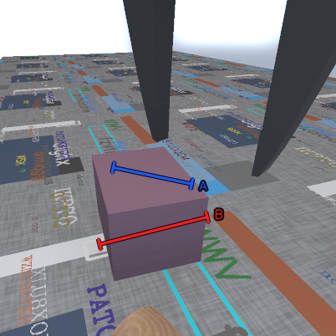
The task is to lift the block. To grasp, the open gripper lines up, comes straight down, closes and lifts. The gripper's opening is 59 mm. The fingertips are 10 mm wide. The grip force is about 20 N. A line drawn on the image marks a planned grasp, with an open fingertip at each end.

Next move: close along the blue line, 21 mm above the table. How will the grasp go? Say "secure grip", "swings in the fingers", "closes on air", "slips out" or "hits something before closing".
slips out
